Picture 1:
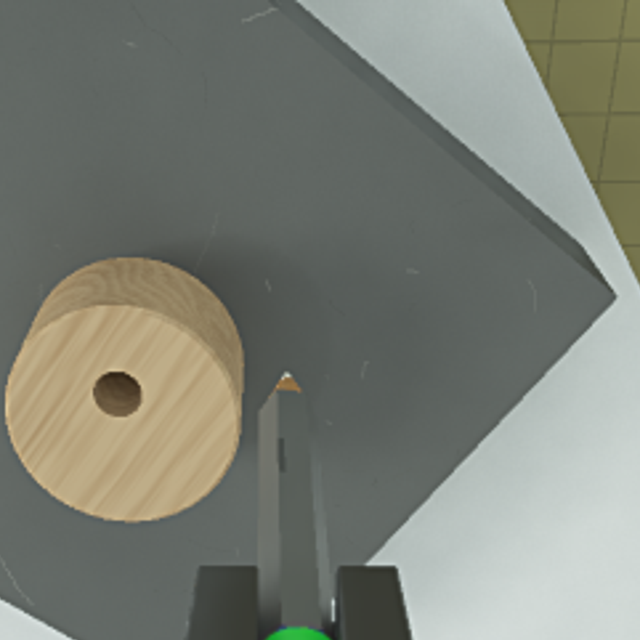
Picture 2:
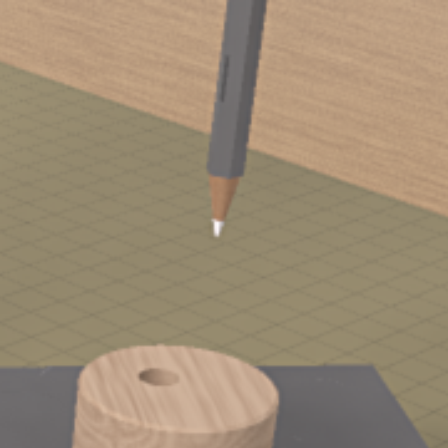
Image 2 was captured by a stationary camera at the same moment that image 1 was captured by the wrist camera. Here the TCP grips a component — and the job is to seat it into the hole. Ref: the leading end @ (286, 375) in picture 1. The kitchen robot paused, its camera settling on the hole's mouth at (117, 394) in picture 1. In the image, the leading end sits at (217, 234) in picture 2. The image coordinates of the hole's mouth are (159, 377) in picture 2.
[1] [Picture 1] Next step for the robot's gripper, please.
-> Move the component 33.5 mm to the left and 21.3 mm away from the viewer. Then push it straight in.
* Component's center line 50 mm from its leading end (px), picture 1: (291, 504)
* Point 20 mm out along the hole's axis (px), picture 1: (106, 435)
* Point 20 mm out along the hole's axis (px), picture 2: (167, 305)
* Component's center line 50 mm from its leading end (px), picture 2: (241, 45)
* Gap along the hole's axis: 25.8 mm
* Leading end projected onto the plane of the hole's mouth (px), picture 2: (205, 324)
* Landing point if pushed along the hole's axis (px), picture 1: (285, 325)
